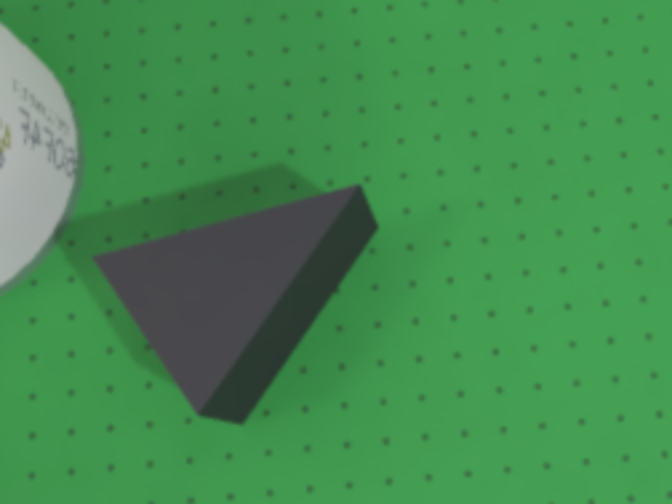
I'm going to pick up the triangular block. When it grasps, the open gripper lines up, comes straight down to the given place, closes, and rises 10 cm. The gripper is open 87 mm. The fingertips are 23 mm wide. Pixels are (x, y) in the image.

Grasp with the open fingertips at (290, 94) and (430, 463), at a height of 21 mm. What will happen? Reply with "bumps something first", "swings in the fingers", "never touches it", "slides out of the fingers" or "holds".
holds
